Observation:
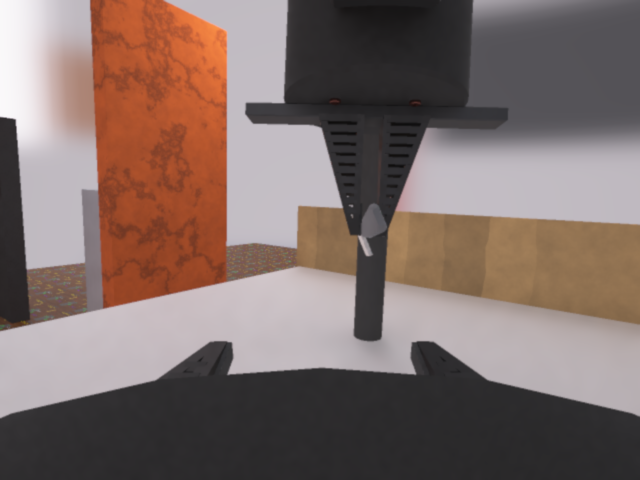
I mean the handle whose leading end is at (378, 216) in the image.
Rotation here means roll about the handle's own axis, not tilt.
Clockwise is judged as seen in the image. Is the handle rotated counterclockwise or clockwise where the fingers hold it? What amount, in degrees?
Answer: counterclockwise, 25 degrees
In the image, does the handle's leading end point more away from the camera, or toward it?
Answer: toward
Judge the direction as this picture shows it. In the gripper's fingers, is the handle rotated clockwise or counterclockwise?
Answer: counterclockwise
